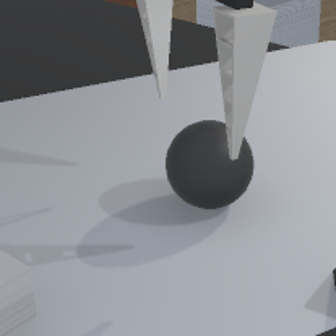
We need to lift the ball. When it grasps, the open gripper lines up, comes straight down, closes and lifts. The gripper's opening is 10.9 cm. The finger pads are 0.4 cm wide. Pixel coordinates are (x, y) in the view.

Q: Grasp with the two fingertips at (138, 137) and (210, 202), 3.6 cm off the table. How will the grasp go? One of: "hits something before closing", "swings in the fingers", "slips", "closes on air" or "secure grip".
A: slips
